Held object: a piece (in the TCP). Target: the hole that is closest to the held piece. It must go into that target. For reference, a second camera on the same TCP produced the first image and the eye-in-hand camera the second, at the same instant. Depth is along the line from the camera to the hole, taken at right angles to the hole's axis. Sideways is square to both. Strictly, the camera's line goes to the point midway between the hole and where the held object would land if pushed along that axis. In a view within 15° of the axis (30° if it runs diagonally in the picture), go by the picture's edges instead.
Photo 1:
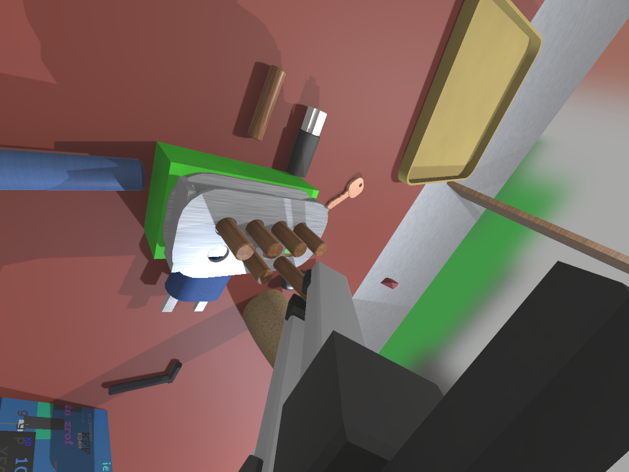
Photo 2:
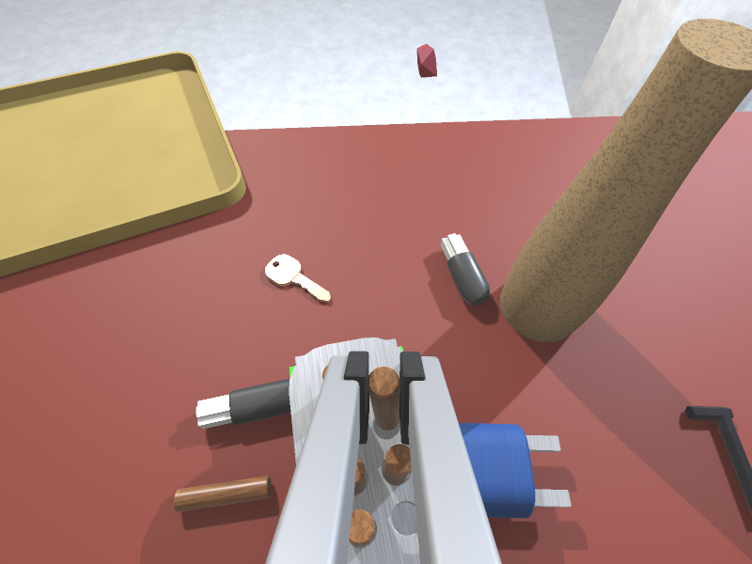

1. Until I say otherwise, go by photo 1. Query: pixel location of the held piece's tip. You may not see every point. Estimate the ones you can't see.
[279, 262]
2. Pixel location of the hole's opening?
[270, 251]
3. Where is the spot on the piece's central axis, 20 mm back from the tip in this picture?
[300, 283]
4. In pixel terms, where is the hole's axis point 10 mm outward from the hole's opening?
[279, 262]
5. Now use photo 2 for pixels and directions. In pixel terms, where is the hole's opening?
[386, 425]
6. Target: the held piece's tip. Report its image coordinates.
[387, 417]
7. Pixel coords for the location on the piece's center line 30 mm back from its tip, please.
[384, 391]
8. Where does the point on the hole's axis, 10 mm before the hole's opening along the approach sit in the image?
[387, 418]
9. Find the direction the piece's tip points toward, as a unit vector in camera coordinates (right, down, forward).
[0.04, 0.52, 0.85]
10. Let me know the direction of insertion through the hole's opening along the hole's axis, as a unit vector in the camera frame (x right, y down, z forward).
[-0.03, 0.52, 0.85]
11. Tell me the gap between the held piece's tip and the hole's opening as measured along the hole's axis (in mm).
10.0 mm
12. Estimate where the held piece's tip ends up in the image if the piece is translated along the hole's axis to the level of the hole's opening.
[386, 424]
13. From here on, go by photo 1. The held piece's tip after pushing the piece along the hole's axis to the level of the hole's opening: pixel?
[271, 252]
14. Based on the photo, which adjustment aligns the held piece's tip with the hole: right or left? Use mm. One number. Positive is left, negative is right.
0.2
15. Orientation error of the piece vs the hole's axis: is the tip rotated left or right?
left
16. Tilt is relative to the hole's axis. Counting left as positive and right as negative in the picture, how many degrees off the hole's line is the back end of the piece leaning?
-3.3°
